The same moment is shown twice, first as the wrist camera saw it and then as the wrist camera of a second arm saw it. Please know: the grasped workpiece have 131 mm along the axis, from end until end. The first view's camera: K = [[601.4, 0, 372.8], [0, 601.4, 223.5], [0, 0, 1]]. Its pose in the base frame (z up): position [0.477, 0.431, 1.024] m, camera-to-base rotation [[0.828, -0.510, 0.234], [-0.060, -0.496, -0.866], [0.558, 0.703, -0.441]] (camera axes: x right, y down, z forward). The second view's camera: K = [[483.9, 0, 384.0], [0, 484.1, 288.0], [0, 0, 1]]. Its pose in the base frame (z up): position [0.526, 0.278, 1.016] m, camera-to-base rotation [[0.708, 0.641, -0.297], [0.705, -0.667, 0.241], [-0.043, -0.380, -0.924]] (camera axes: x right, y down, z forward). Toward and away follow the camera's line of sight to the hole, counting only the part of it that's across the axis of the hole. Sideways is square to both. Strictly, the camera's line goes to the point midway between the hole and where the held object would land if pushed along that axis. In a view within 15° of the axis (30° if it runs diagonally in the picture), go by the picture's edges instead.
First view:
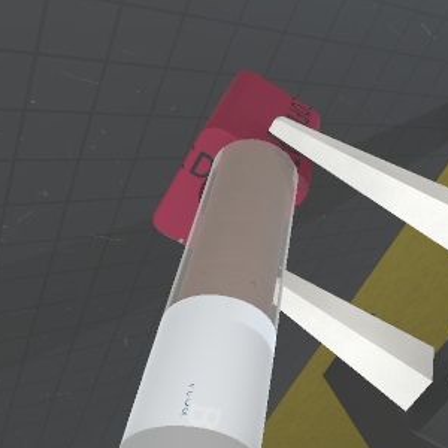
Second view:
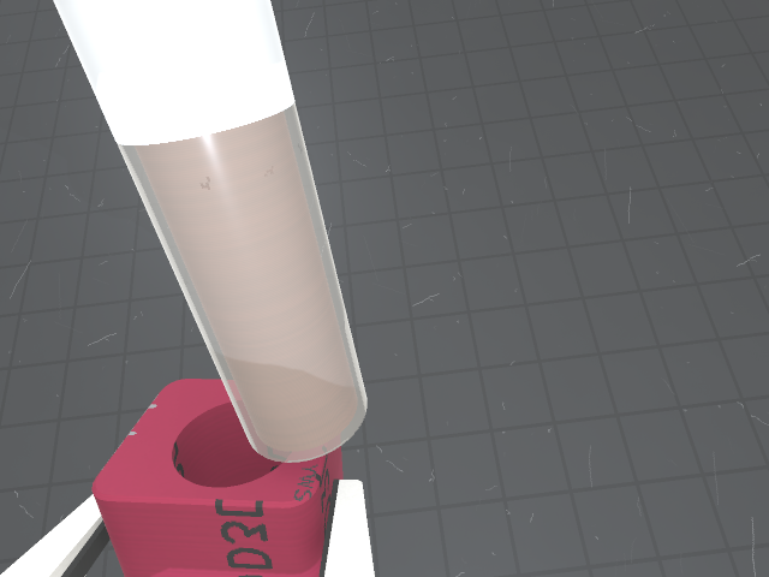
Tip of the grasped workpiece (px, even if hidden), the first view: (255, 173)
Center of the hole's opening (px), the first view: (239, 203)
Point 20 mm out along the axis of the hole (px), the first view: (228, 234)
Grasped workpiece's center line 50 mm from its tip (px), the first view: (229, 286)
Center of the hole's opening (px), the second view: (237, 438)
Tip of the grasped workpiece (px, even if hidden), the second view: (308, 415)
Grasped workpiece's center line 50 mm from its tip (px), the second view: (239, 209)
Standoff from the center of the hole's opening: 6.0 mm
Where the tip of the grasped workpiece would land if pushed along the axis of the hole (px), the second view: (310, 435)
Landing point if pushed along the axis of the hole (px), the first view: (258, 165)
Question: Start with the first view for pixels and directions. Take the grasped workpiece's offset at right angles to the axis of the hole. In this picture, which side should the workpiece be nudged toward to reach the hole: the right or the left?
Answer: It should be nudged toward the left.
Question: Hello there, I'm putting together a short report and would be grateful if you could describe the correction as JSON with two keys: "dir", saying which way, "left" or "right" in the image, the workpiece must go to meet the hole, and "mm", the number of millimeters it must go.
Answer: {"dir": "left", "mm": 1.6}
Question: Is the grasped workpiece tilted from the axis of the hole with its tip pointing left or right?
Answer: Left
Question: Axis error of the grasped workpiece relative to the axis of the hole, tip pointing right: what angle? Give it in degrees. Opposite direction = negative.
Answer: -4
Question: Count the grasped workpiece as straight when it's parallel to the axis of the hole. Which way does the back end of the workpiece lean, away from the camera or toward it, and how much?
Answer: Away from the camera, 9 degrees.
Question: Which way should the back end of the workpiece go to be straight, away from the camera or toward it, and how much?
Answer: Toward the camera, 9 degrees.
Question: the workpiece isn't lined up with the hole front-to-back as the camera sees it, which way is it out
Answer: forward, toward the camera
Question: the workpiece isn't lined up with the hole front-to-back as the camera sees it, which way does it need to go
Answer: back, away from the camera
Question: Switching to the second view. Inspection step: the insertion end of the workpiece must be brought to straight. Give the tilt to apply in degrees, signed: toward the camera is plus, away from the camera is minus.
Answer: 3°
